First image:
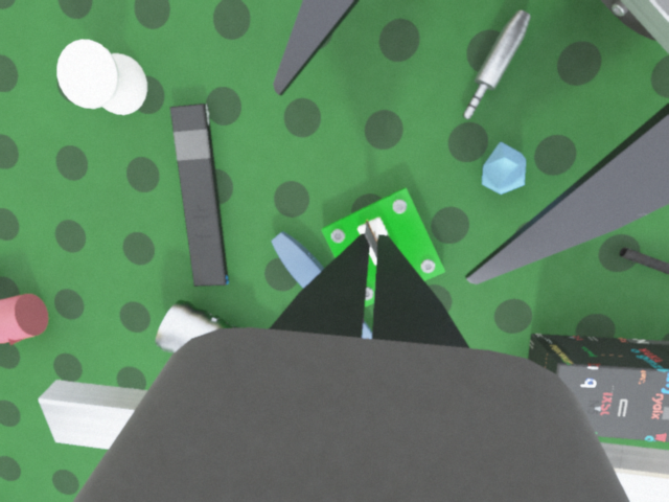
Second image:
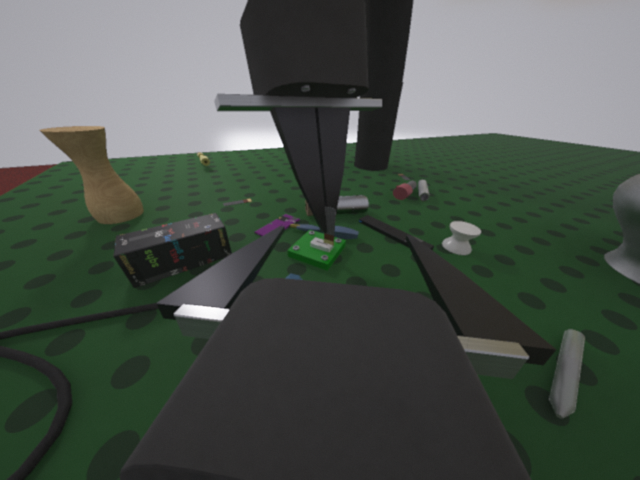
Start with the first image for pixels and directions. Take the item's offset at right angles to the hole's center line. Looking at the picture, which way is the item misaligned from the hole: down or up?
Up
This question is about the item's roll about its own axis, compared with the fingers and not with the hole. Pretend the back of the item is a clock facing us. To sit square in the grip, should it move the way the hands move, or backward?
It should move the way the hands move, 29°.
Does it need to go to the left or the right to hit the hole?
right
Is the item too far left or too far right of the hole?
left
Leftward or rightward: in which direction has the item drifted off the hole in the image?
Leftward
